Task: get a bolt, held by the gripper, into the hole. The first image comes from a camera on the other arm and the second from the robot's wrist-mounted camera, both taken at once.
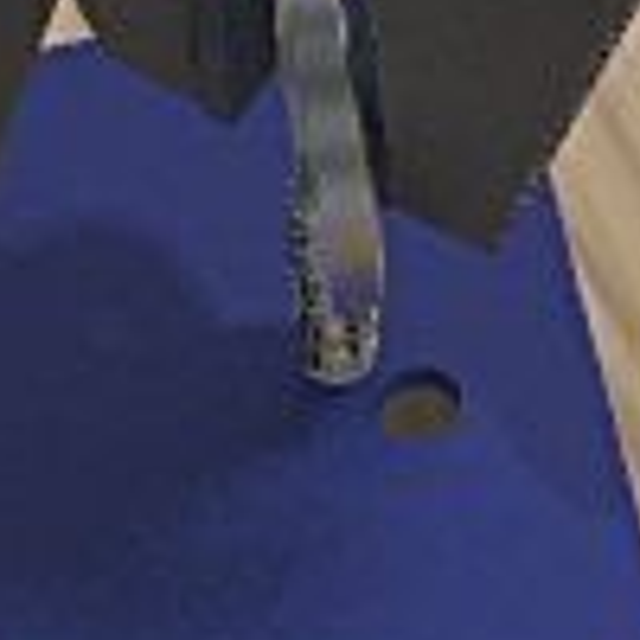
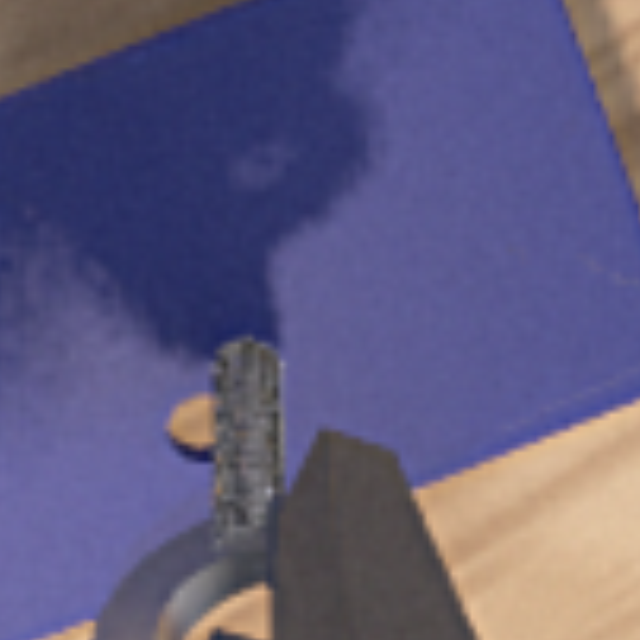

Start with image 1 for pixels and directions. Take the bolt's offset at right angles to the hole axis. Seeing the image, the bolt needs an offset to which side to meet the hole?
The right
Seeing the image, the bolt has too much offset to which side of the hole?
The left
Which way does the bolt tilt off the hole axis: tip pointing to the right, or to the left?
left
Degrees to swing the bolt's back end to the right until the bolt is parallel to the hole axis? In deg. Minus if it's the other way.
-2.8
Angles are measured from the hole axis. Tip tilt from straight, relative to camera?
8.4° away from the camera.
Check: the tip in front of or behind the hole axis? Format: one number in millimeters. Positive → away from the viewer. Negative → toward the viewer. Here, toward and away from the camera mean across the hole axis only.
4
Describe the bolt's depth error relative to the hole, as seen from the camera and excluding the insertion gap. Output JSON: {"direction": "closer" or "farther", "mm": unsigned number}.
{"direction": "farther", "mm": 4}
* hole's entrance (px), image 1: [417, 404]
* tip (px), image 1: [339, 349]
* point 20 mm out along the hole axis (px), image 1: [389, 212]
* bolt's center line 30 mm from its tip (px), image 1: [324, 108]
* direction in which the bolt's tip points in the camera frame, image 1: [-0.12, 0.57, 0.82]
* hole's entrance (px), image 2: [205, 428]
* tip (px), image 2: [247, 366]
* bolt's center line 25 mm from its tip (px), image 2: [250, 603]
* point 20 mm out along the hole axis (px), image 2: [242, 591]
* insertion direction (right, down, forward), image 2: [-0.11, -0.31, 0.94]
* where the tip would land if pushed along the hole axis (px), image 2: [245, 359]
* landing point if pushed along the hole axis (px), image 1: [340, 358]
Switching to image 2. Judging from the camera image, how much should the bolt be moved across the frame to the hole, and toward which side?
4 mm toward the left
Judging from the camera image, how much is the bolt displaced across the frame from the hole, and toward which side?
4 mm toward the right
